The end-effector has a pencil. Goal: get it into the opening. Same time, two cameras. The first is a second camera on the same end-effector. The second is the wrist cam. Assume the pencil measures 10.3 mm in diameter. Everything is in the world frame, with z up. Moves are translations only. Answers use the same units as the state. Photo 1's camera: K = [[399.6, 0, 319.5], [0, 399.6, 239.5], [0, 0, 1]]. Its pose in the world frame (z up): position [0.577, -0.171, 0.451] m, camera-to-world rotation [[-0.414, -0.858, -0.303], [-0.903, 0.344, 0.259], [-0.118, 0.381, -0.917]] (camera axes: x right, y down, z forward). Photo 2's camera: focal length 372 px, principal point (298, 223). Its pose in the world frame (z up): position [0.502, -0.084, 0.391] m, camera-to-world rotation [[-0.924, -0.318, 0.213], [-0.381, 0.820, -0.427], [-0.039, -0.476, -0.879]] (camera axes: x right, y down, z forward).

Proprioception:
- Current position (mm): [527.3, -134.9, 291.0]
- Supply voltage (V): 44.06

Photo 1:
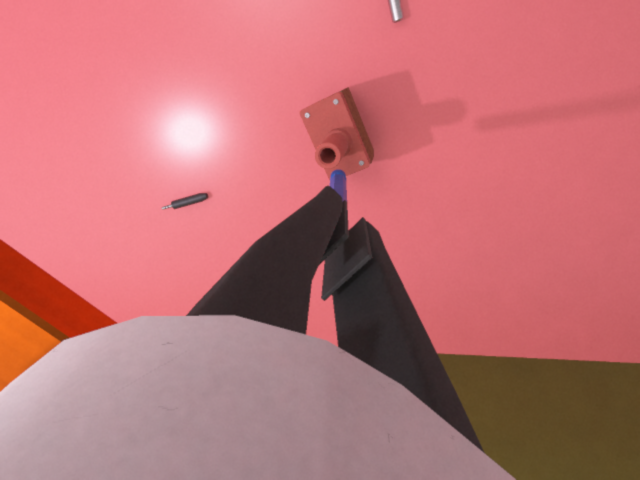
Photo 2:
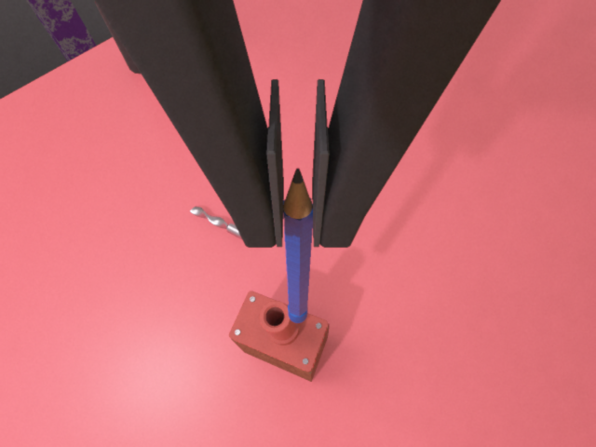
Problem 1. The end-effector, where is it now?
[527.3, -134.9, 291.0]

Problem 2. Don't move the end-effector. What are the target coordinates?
[527.3, -134.9, 291.0]
